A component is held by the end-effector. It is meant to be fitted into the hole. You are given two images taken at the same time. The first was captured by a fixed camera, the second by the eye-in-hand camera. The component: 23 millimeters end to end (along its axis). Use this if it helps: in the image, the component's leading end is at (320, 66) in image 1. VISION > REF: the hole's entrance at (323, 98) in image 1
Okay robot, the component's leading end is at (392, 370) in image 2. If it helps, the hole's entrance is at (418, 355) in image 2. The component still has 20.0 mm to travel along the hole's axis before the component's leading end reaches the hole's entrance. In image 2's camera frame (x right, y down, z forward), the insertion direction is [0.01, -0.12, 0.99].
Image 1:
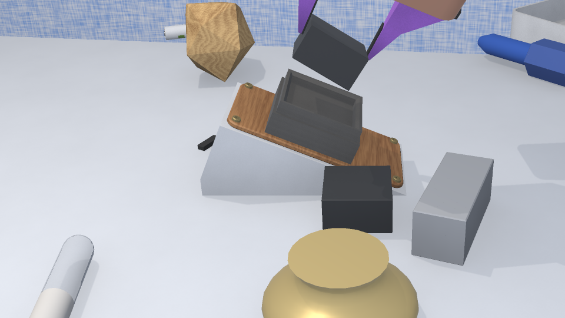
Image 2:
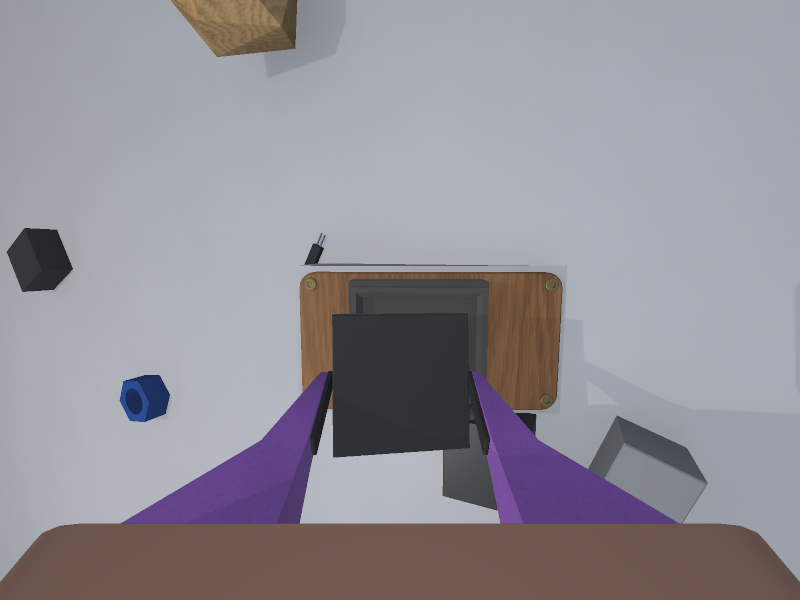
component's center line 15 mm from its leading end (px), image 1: (332, 46)
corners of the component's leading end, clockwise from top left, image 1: (293, 43), (346, 74), (348, 91), (291, 57)
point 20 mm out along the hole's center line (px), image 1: (335, 72)
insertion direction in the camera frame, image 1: [-0.34, 0.81, 0.48]
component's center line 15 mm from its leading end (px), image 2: (398, 378)
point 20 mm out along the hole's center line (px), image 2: (421, 369)
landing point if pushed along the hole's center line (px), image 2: (393, 355)
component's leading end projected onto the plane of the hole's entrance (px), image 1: (308, 93)

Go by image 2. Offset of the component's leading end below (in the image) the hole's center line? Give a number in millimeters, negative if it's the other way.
+0.4

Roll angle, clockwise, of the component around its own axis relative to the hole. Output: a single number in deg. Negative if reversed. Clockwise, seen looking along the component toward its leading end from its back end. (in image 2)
0

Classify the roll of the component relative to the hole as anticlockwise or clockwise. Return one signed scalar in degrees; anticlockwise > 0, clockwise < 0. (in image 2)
0

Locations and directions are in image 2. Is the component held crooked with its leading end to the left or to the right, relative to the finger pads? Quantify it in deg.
9° left

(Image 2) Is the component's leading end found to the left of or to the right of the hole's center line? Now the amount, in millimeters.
10.3 mm left

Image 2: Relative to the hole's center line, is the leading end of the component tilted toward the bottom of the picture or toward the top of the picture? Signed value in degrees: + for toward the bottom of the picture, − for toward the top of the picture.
+8

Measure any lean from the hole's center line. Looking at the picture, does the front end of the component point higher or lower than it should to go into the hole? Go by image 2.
lower

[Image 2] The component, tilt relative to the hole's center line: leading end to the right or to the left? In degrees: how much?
10° left

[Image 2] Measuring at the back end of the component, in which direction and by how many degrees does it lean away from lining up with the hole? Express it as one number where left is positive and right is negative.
-10°

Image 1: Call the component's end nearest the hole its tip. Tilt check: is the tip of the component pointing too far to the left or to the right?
left
